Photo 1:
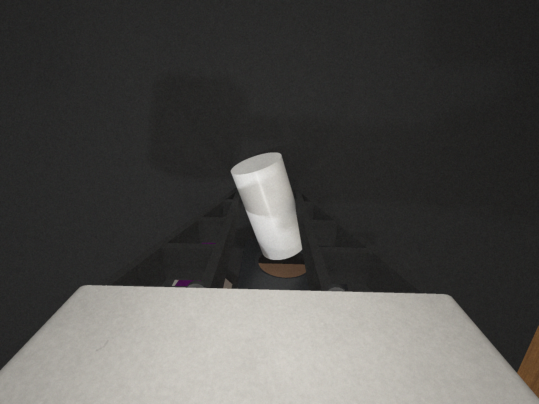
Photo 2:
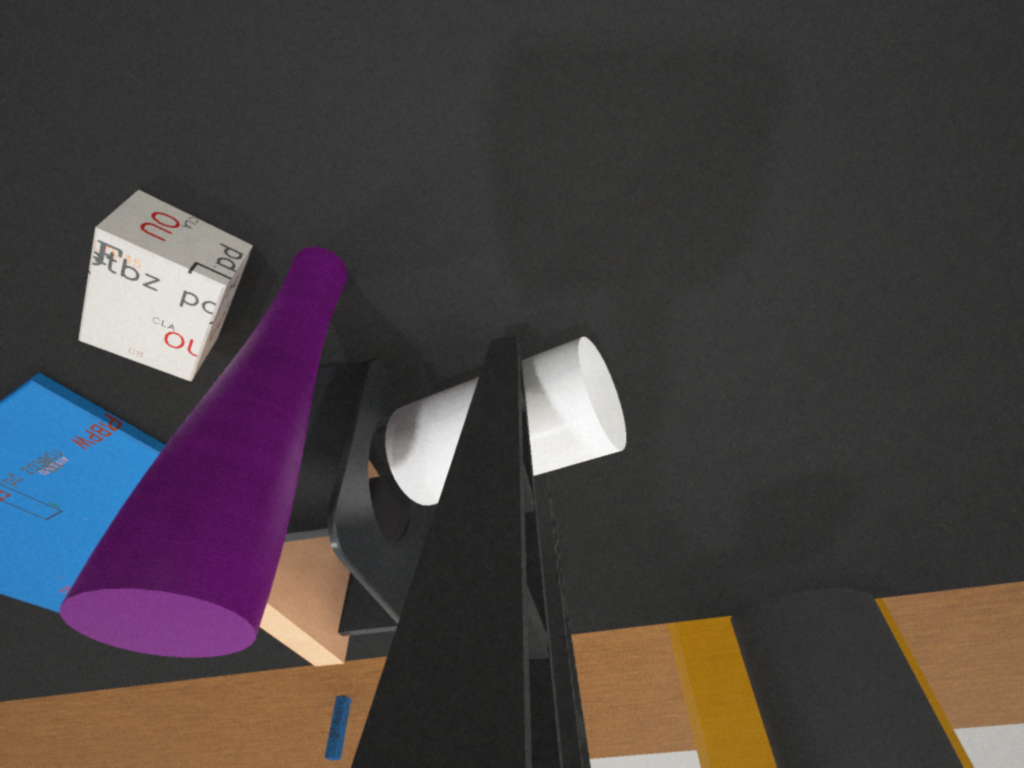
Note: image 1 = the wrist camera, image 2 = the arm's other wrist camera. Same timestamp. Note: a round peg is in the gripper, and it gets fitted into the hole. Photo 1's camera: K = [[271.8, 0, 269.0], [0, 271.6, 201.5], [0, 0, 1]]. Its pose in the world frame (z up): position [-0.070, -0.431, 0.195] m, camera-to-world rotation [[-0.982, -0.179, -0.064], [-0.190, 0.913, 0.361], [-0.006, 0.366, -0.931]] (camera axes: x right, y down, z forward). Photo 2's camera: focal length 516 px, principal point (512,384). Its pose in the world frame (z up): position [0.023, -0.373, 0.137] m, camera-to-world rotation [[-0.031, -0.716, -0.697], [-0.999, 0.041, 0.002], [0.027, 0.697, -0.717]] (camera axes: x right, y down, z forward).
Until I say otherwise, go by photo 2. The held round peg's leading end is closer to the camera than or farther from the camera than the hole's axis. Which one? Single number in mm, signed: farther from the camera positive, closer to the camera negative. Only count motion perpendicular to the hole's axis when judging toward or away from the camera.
+5
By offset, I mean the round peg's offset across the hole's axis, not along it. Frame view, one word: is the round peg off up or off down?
up
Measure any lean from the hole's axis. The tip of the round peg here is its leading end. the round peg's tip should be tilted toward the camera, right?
yes
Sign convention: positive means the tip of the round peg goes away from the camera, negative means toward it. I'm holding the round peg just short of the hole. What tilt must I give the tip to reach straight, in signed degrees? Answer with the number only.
-17.3
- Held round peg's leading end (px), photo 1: (283,244)
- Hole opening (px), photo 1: (284,260)
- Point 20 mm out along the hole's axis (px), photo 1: (285,231)
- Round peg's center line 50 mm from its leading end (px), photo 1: (259,173)
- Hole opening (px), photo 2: (395,481)
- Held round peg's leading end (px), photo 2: (419,454)
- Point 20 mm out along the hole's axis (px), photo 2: (464,471)
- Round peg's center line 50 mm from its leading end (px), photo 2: (578,401)
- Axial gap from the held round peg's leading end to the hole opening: 6 mm
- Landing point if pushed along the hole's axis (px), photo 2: (398,457)
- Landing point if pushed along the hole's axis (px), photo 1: (283,253)
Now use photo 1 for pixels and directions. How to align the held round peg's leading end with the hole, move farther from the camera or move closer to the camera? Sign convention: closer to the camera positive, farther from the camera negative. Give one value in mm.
+8
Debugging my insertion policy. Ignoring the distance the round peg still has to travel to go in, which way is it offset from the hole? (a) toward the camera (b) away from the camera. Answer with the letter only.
b
